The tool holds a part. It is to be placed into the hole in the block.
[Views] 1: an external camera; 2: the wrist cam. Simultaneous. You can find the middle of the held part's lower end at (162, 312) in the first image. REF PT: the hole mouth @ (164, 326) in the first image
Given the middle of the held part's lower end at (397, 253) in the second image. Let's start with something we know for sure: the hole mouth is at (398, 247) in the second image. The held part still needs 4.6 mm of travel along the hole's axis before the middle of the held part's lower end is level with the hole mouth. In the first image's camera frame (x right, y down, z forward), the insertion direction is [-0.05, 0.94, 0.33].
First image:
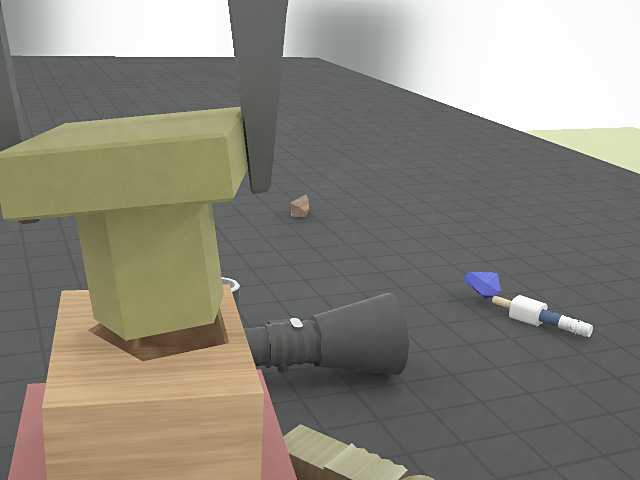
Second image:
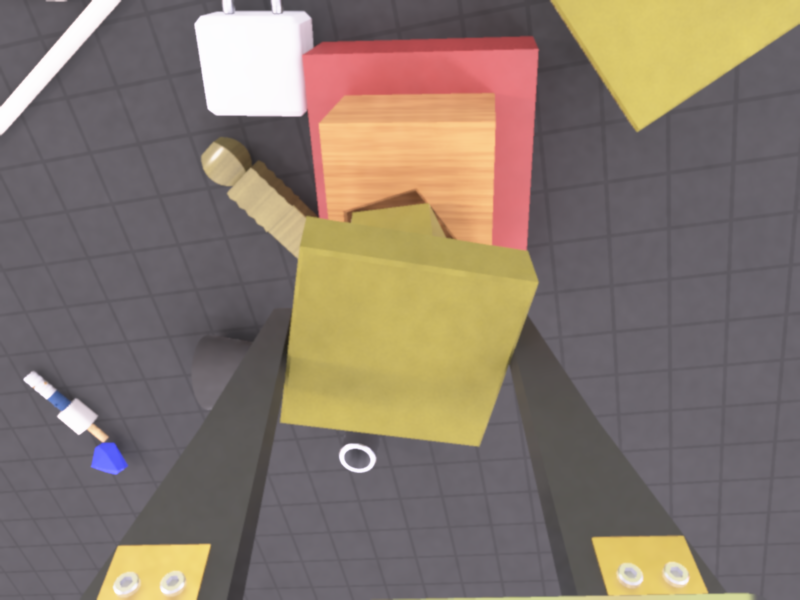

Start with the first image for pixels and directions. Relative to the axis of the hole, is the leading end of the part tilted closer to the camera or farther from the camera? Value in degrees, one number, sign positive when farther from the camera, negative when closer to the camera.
-5

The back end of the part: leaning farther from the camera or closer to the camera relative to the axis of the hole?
farther

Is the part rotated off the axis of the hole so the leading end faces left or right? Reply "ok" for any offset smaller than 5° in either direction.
right

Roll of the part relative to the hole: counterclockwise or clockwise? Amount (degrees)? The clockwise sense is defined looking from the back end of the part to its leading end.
clockwise, 13°

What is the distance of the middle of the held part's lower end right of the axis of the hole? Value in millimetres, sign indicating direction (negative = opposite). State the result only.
-0.4

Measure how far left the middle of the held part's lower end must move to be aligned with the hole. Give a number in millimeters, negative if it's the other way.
-0.4
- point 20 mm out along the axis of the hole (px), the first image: (163, 263)
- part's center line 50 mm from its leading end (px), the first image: (136, 144)
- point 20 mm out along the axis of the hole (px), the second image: (390, 274)
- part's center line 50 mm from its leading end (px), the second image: (399, 348)
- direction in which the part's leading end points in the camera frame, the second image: [-0.01, -0.57, 0.82]
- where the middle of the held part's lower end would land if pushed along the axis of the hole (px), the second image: (399, 247)
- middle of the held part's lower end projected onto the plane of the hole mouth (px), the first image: (163, 326)
